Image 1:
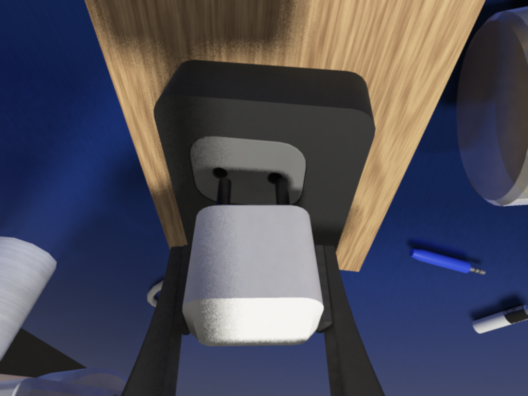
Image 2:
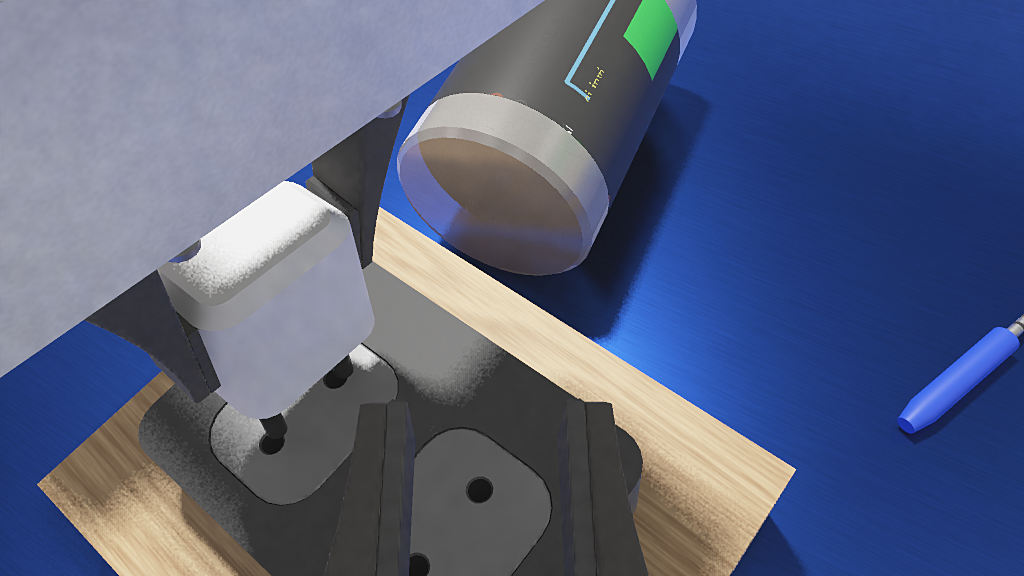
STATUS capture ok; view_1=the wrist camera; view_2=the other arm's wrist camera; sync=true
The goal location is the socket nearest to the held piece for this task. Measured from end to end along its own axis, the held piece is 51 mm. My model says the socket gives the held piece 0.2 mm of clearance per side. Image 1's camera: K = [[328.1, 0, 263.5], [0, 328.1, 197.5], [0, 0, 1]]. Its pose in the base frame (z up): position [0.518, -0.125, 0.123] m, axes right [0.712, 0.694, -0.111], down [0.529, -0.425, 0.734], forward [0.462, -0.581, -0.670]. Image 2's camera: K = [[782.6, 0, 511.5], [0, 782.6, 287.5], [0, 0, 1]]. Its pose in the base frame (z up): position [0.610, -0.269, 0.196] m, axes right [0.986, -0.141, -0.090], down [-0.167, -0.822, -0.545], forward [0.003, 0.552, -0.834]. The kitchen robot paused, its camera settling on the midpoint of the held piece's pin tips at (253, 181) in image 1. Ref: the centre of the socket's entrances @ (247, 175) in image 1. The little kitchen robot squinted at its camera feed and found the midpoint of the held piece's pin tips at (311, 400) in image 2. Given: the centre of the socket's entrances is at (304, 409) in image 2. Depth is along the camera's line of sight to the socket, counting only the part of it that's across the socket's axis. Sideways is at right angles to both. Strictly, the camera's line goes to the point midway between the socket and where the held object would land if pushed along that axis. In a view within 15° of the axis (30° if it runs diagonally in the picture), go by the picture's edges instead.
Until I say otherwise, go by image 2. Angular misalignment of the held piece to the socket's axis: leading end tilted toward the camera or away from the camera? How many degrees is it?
2.9° toward
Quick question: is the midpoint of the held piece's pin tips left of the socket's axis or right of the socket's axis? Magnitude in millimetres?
2.3 mm right
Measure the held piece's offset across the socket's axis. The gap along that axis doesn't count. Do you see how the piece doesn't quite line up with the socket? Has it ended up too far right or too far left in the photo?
It's ended up too far right.
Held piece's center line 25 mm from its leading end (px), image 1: (253, 241)
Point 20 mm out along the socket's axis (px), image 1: (237, 221)
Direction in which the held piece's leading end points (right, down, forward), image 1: [-0.02, -0.72, 0.69]
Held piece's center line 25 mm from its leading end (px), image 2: (283, 331)
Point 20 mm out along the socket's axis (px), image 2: (272, 367)
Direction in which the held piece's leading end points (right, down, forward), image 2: [0.02, 0.64, 0.77]
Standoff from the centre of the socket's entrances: 1.6 mm
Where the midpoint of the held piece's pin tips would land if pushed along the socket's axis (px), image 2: (314, 403)
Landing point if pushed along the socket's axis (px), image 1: (253, 178)
